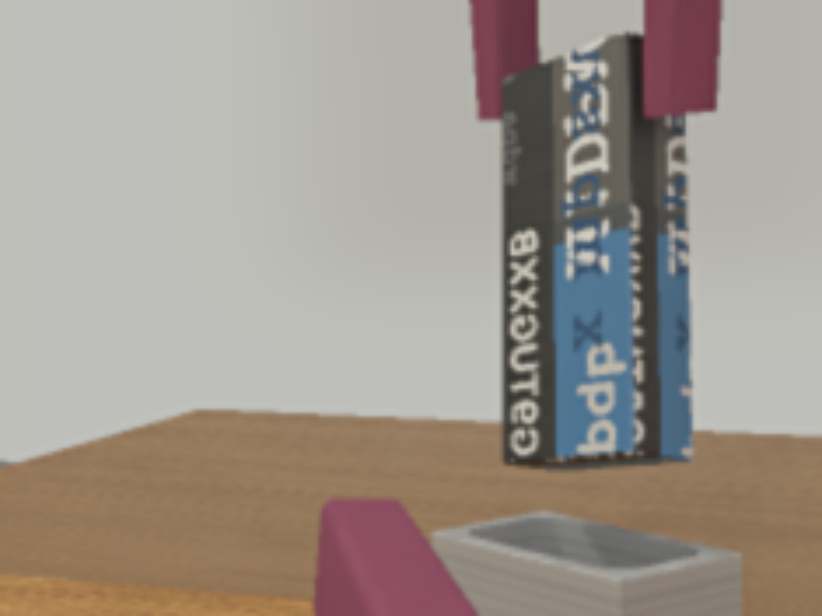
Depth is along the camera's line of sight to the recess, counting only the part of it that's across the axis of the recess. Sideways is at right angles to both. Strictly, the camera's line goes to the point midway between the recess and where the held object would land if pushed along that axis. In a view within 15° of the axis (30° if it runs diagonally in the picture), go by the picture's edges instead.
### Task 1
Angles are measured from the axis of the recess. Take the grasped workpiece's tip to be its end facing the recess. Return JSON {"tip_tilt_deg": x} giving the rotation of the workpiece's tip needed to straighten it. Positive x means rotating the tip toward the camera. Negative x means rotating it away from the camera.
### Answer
{"tip_tilt_deg": -17}
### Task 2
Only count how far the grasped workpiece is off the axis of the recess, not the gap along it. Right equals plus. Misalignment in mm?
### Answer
3.3 mm
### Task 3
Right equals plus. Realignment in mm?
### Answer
-3.3 mm
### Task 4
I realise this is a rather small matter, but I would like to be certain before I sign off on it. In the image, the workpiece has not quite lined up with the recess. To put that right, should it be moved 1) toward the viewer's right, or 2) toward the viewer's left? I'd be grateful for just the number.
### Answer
2
